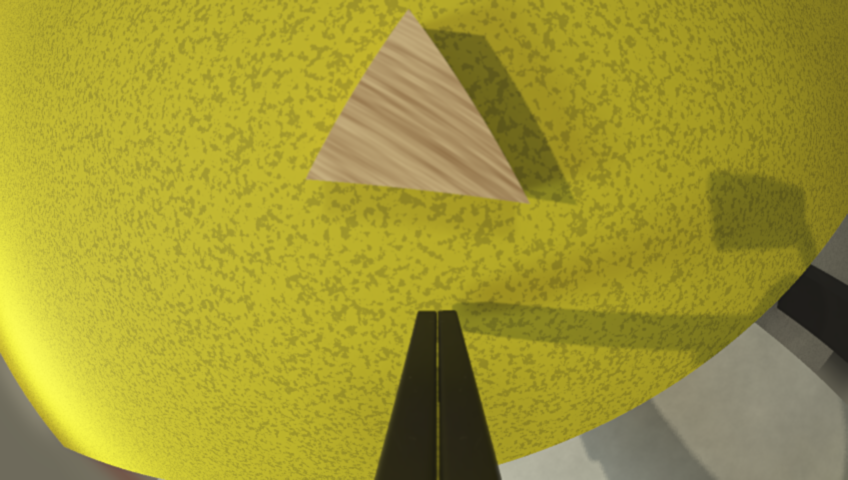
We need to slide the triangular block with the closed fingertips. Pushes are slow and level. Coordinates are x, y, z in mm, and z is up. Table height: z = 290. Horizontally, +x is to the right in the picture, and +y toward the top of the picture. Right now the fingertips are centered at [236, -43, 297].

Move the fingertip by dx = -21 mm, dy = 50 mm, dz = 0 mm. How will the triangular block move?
It slides, and turns clockwise by about 25° (seen from above).
